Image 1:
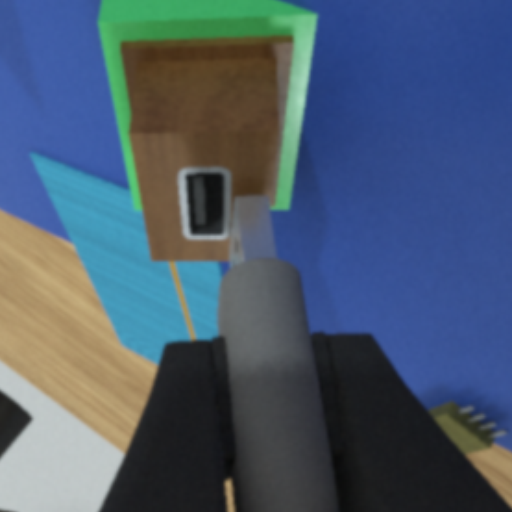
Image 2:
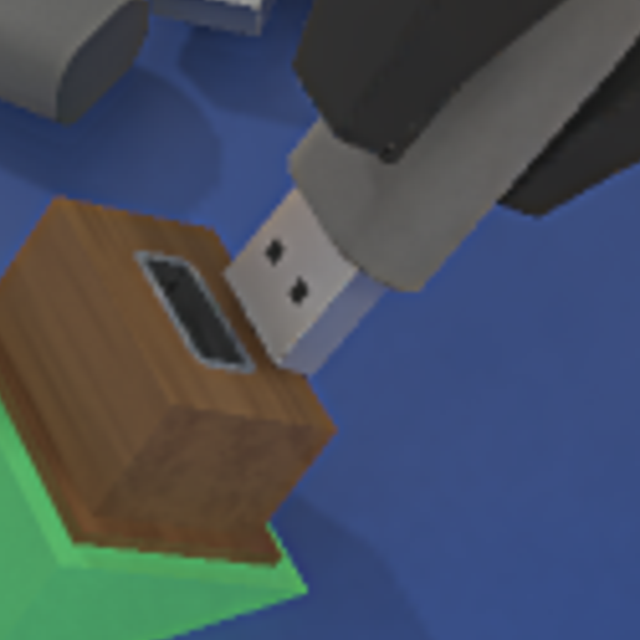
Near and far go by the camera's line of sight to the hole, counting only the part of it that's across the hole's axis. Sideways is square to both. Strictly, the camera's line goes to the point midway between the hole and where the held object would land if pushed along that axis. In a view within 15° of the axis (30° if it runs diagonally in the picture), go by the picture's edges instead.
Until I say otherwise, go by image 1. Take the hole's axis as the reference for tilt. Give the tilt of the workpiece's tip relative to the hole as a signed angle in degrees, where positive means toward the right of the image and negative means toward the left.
-6°
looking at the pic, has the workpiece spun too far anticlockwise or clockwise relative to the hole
clockwise
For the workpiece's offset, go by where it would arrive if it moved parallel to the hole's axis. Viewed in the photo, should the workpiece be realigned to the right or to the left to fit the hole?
Left
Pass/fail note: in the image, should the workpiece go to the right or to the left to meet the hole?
To the left
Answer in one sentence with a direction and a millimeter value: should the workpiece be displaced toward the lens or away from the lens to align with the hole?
It should be displaced 2.2 mm toward the lens.
